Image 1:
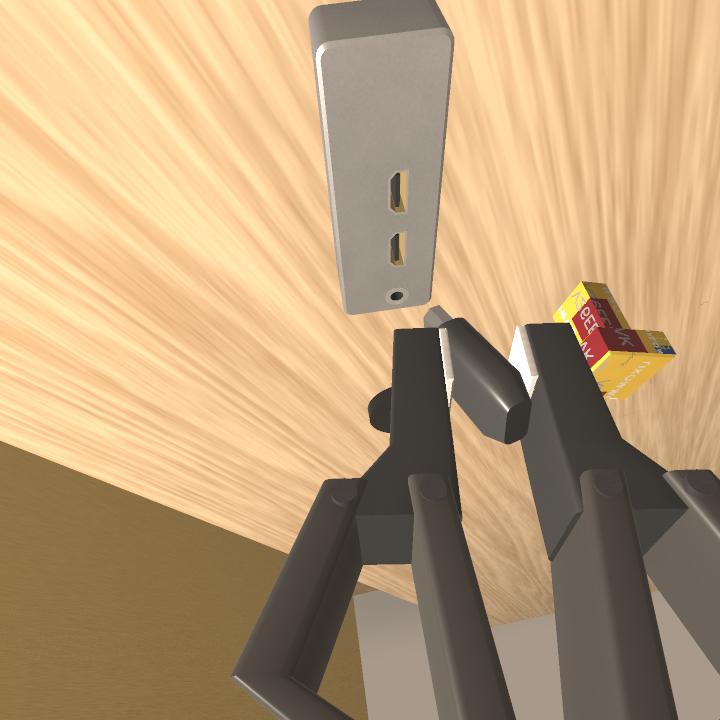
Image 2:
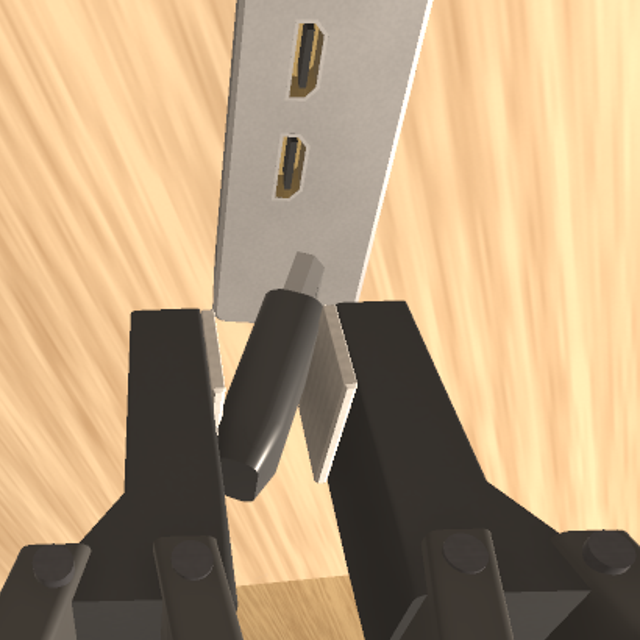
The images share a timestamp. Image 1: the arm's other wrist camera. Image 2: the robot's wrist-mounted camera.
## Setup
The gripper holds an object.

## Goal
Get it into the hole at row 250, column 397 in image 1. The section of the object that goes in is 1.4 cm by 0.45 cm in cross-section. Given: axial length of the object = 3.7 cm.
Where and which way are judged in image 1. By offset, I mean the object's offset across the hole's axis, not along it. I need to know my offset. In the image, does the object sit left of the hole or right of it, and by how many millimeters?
Right of it, 3.4 mm
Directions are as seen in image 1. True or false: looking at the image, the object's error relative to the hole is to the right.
True
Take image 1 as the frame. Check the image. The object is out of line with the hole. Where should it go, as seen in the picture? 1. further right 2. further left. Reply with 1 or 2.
2
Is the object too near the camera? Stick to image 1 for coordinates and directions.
Yes
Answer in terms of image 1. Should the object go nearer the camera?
No
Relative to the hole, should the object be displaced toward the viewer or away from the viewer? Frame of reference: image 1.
Away from the viewer
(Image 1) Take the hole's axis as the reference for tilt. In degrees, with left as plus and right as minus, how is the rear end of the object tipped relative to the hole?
-19°
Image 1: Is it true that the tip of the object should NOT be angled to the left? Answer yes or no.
yes
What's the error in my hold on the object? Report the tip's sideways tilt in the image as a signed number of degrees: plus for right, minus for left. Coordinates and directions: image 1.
-19°
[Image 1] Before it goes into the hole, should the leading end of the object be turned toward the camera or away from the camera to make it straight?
toward
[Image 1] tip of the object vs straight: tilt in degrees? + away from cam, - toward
+10°
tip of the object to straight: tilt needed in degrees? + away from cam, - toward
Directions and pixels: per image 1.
-10°
